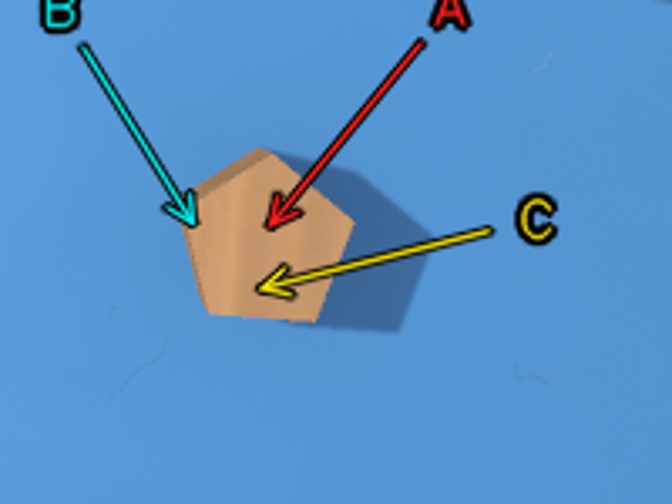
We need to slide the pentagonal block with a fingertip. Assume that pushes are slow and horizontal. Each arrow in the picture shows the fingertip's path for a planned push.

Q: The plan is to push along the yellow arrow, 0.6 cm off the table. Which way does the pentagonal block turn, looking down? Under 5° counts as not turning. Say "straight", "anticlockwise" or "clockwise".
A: clockwise

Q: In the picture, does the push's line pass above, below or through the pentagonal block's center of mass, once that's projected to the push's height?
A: Below it

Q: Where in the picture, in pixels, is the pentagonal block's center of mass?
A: [259, 237]

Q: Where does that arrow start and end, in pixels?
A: From [489, 231] to [262, 288]
